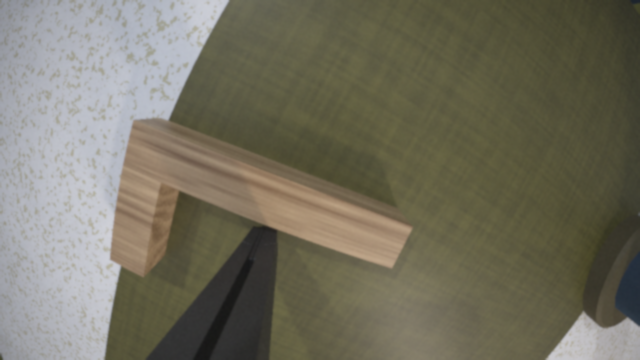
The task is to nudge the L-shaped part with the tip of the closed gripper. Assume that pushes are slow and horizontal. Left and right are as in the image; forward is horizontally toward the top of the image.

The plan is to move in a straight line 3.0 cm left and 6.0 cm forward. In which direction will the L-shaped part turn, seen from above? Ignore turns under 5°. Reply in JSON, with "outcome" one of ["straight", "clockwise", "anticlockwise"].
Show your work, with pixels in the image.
The push goes from (266, 239) to (193, 103).
In the image, it goes mostly up.
The center of mass is at (226, 197). Projected to the push's height, it's at (229, 194).
The push's line passes right of the center of mass.
Pushing up, right of the center of mass, turns it counterclockwise.
Answer: {"outcome": "anticlockwise"}

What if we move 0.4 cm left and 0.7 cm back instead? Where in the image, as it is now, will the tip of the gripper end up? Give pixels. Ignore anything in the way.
(257, 253)

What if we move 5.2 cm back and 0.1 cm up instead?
(273, 331)

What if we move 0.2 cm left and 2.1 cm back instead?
(265, 280)

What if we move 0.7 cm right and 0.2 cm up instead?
(281, 241)
